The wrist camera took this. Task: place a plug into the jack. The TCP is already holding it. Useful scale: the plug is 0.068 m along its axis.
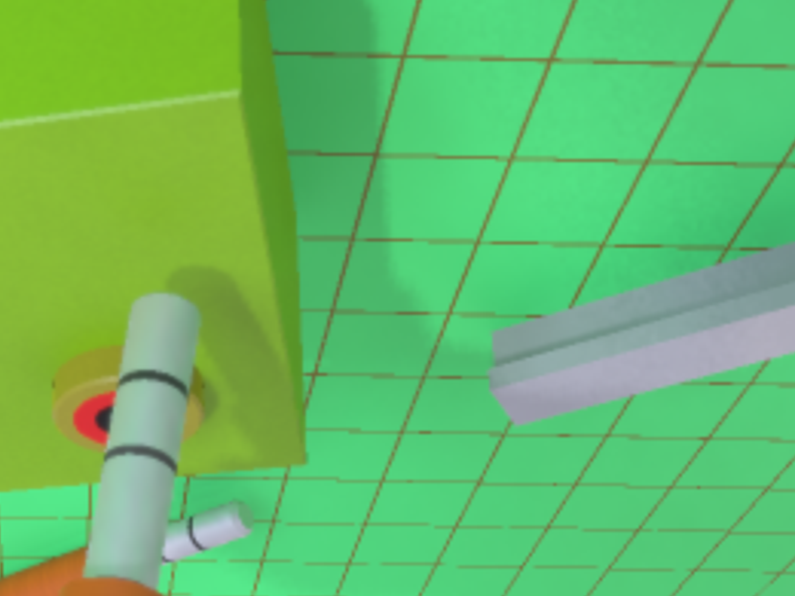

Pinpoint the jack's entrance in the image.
[128, 419]
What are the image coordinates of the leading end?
[167, 306]
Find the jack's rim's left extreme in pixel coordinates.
[94, 419]
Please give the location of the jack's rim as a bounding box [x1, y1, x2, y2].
[94, 402, 161, 436]
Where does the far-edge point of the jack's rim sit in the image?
[128, 436]
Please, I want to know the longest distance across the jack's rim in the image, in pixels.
67 px
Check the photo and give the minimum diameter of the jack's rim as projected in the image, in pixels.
34 px
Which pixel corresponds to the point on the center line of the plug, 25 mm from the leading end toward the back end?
[125, 550]
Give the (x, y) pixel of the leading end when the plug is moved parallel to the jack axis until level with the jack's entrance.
[167, 282]
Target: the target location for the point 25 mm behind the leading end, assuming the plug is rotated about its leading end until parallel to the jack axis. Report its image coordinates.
[168, 555]
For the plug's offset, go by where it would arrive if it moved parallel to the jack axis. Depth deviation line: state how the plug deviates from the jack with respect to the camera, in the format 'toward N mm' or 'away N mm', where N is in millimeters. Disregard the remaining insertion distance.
toward 24.5 mm
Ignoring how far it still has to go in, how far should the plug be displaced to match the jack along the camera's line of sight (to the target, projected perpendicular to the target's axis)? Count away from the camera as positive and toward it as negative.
+24.5 mm
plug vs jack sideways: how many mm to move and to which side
3.8 mm, left
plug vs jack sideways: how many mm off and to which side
3.8 mm, right
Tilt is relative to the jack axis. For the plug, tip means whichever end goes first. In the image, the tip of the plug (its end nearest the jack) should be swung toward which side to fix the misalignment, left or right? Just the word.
left
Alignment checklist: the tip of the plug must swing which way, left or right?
left
